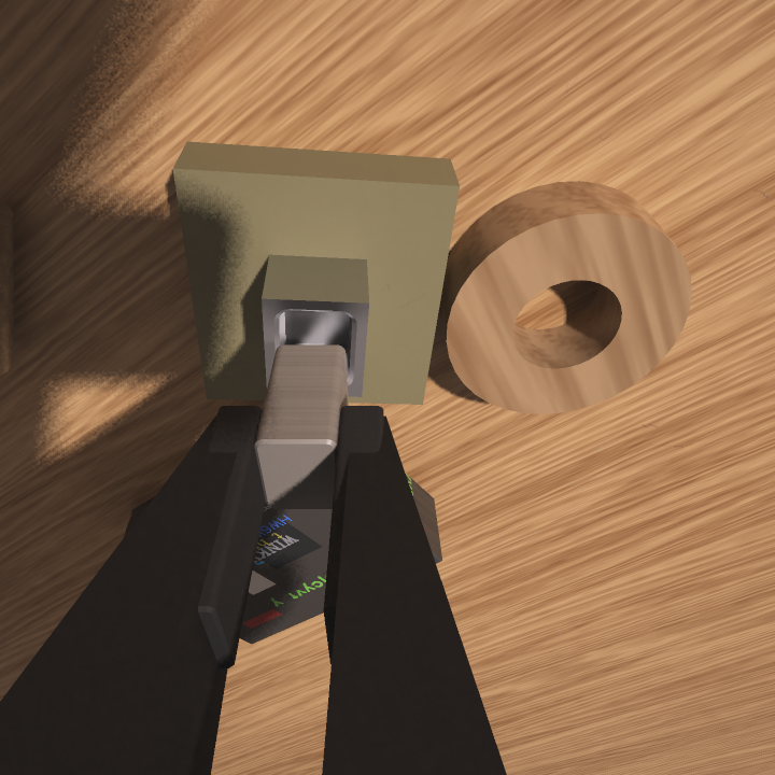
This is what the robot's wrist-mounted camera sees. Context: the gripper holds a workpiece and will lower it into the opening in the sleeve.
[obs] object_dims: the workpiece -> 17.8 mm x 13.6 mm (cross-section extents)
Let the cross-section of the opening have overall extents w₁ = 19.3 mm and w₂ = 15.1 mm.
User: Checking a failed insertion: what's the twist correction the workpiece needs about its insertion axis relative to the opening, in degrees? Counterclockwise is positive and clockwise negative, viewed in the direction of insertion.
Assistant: -5°
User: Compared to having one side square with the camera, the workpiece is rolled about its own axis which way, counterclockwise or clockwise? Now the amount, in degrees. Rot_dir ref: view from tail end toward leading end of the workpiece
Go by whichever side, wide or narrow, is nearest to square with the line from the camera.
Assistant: counterclockwise, 11°
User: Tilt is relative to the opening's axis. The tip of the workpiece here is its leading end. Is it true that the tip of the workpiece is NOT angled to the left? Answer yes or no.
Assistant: yes
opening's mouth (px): (315, 351)
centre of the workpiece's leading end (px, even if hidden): (313, 378)
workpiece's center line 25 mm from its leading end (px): (300, 471)
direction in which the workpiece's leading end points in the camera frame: [0.00, -0.65, 0.76]
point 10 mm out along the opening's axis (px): (313, 382)
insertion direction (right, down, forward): [-0.05, -0.66, 0.75]
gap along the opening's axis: 9.0 mm
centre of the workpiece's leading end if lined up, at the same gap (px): (313, 378)
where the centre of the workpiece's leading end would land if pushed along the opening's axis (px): (315, 350)
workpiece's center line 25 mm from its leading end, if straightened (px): (308, 472)
